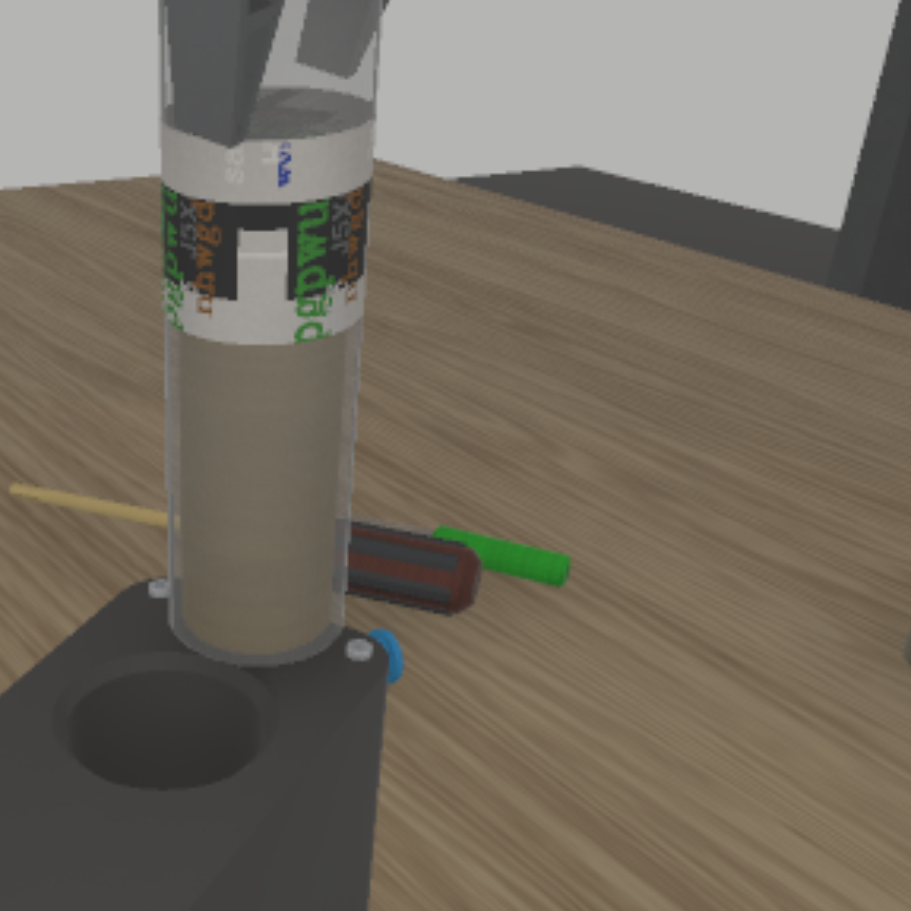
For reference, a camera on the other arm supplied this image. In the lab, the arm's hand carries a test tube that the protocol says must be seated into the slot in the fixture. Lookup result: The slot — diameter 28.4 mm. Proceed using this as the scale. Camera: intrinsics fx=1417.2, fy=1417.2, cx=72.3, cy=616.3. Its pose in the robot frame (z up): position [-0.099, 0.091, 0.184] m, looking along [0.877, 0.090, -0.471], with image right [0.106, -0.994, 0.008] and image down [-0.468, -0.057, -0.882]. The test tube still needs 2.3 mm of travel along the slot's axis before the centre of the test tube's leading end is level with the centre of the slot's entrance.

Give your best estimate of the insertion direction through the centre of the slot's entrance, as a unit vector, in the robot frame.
[0.09, -0.05, -0.99]
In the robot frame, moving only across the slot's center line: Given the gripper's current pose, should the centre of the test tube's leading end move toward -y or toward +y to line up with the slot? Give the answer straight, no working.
+y
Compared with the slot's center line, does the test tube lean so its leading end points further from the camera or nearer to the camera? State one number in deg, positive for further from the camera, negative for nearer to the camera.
0
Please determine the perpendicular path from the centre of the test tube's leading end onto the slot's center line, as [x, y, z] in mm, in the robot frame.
[-21.2, 12.8, -2.6]
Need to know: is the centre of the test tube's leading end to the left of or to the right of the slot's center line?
Right
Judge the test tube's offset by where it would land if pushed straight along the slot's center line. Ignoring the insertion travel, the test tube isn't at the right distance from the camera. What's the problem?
It's too far from the camera.
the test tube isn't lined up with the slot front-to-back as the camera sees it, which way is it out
back, away from the camera
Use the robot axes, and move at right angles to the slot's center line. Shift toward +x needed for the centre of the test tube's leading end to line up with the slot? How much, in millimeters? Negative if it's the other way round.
-21.2
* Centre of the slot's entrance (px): (164, 716)
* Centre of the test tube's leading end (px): (255, 621)
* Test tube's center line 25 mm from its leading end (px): (259, 476)
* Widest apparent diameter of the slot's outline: 199 px
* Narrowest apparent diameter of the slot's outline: 120 px
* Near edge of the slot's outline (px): (161, 780)
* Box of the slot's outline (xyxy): [65, 659, 264, 779]
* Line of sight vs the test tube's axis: 57°
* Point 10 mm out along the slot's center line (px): (163, 658)
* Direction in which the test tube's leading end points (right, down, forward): [0.05, 0.84, 0.55]
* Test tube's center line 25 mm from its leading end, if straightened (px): (259, 476)
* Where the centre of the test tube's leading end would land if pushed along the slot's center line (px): (255, 634)
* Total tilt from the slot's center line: 0°
